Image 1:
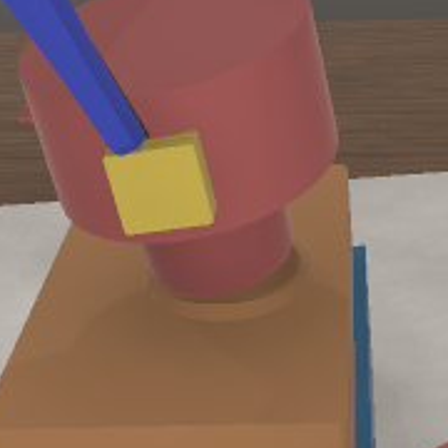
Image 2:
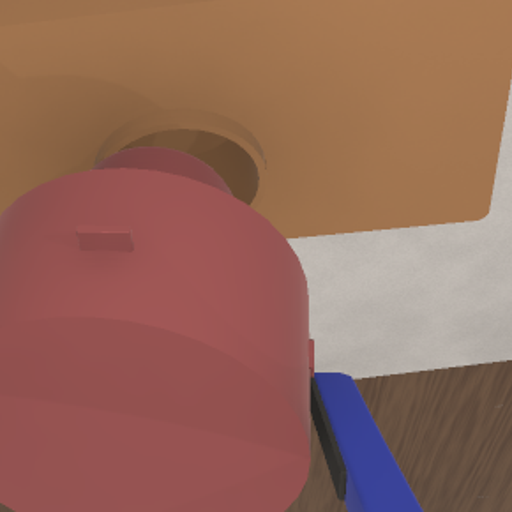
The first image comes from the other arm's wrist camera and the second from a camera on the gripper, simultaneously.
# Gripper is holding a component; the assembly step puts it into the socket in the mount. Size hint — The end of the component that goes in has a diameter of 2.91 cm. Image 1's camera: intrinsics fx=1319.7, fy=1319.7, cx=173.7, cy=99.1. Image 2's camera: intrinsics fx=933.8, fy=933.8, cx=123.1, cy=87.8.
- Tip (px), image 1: (221, 254)
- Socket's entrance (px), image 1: (228, 265)
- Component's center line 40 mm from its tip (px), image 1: (174, 74)
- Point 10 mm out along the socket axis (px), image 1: (224, 220)
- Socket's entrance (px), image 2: (180, 184)
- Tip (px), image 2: (157, 204)
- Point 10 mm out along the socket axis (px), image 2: (182, 226)
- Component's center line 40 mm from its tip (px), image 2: (125, 388)
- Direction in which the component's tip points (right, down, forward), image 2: [0.15, -0.59, 0.80]
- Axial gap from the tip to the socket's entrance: 4.7 mm
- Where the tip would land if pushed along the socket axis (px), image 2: (156, 185)
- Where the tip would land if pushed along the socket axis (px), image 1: (224, 275)
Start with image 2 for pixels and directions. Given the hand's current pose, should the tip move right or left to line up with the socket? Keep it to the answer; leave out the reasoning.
Right
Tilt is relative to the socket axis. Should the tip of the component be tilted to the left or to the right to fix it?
The tip should be tilted to the left.
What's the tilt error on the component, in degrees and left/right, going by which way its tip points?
8.2° right
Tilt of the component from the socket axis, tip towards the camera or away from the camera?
Away
